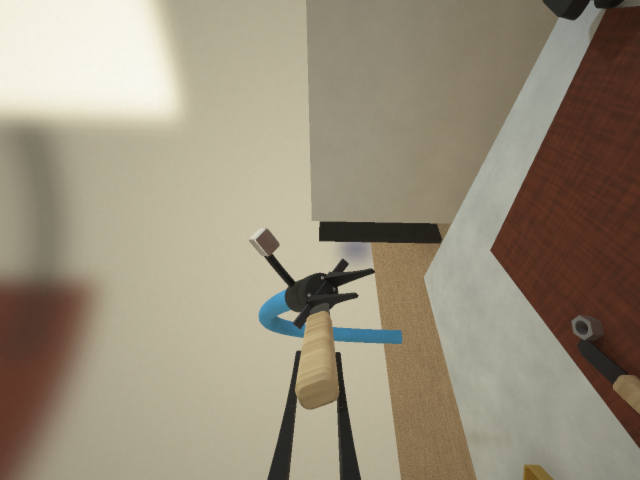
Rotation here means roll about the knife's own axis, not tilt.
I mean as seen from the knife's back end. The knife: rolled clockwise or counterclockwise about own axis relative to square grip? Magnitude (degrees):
counterclockwise, 22.6°
